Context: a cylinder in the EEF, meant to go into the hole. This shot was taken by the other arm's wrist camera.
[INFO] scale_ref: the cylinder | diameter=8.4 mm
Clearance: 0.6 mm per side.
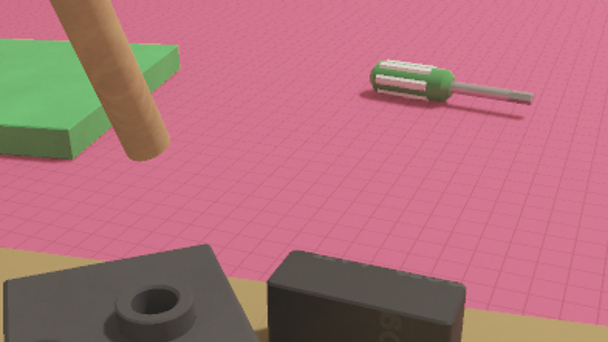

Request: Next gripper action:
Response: Tilt the cylinder's back end 16° to the right and 14° away from the viewer, pivoting on its tip. Shift the cylinder 2.2 mm to the left and 1.9 mm away from the viewer. Then guide it straight in.
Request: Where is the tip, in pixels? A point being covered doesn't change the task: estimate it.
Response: (148,145)
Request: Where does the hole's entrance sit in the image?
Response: (154,299)
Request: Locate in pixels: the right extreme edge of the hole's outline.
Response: (177,296)
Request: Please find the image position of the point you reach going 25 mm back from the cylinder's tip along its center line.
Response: (92,26)
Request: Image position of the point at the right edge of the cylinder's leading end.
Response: (170,138)
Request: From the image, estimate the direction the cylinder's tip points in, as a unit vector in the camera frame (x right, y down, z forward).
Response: [0.27, 0.70, 0.66]
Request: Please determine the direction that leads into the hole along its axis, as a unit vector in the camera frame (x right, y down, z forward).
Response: [0.04, 0.89, 0.46]
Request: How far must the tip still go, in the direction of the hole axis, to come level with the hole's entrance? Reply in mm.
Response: 34.1 mm
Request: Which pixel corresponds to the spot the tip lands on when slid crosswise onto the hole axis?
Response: (135,142)
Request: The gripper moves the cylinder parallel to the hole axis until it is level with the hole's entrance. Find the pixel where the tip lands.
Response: (165,302)
